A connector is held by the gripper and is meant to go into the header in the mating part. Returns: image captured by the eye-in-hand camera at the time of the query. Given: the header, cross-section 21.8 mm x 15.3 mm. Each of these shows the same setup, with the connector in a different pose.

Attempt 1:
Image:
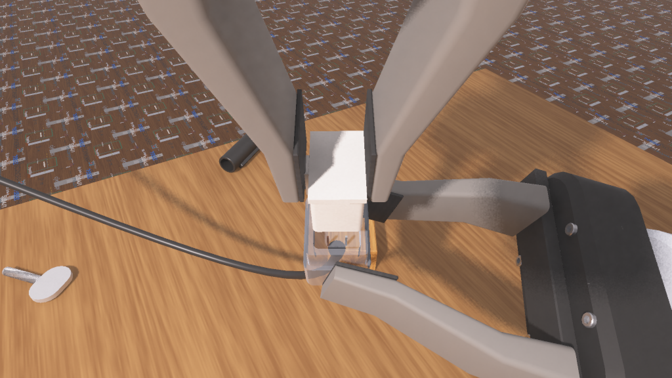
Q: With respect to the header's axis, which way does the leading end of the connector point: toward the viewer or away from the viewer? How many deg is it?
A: 0 degrees

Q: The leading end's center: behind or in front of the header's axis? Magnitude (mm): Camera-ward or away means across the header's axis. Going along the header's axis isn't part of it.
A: 0.0 mm

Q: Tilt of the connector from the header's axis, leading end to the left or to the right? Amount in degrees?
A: 0 degrees

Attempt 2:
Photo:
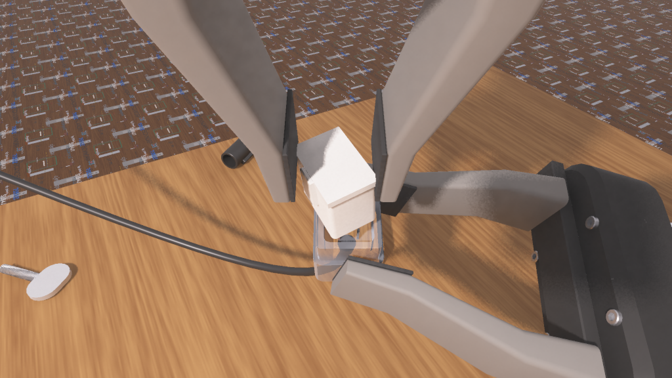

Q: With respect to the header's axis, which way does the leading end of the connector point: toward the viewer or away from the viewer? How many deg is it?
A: toward, 4 degrees

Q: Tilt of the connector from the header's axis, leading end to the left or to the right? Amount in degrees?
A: right, 4 degrees

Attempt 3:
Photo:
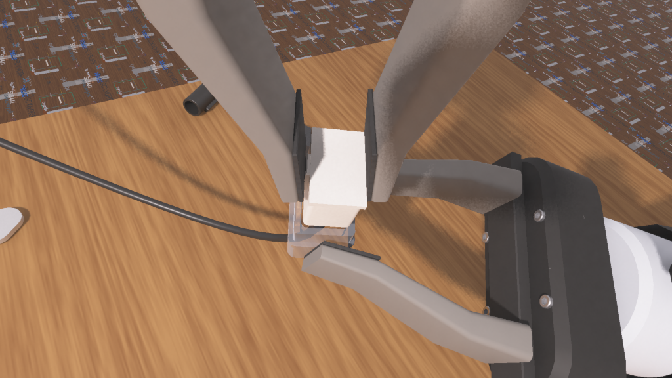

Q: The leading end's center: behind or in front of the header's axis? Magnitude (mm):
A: in front, 2.3 mm

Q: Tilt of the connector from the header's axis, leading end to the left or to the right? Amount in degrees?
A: left, 2 degrees

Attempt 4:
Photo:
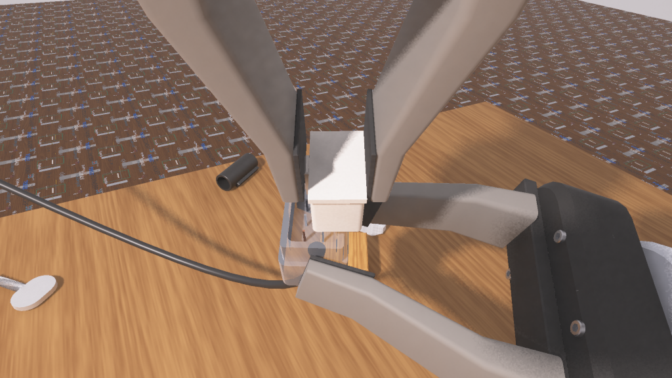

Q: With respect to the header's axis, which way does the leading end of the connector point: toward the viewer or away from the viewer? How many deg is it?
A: away, 5 degrees

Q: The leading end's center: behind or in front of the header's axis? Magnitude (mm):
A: in front, 0.9 mm

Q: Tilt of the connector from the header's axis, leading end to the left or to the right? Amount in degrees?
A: 0 degrees

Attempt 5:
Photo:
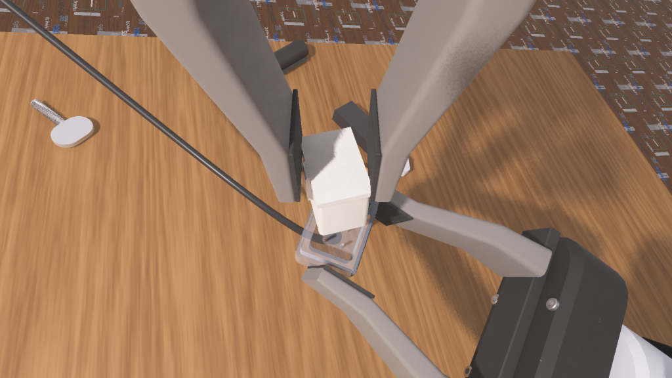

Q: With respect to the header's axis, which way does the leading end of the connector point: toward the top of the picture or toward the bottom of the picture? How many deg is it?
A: down, 16 degrees

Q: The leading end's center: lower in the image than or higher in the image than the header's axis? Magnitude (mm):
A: higher, 4.2 mm

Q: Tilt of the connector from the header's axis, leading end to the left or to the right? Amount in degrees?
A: right, 6 degrees

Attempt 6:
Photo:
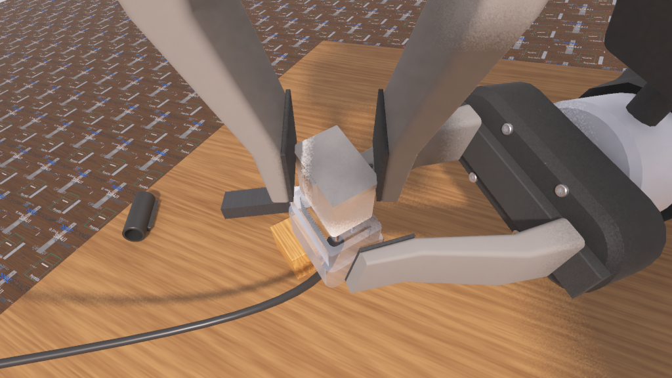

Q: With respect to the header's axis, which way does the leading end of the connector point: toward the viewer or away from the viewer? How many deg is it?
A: 0 degrees

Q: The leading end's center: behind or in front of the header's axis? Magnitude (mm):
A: in front, 0.1 mm

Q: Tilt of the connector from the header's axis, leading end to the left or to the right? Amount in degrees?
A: 0 degrees

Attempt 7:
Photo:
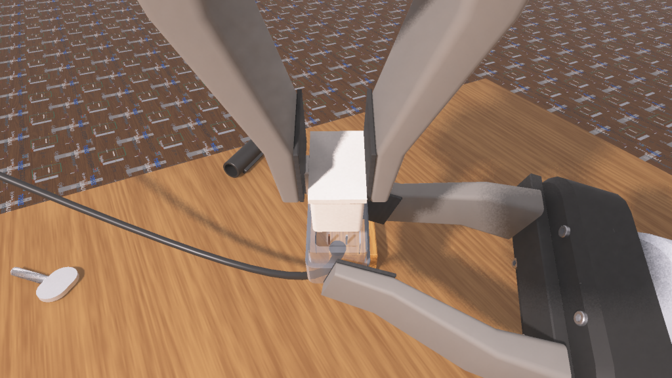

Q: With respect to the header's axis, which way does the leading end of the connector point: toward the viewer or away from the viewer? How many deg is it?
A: away, 1 degree

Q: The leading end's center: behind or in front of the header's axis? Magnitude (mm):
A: in front, 3.3 mm

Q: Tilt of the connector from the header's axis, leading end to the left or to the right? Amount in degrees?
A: 0 degrees

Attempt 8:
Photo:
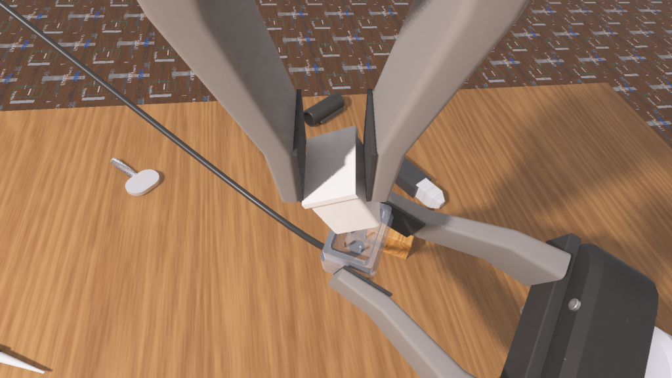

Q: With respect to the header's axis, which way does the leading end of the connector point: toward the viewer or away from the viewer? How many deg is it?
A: toward, 8 degrees

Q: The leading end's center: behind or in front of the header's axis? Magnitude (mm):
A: in front, 2.5 mm

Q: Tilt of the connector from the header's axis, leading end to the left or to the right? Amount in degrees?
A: right, 23 degrees
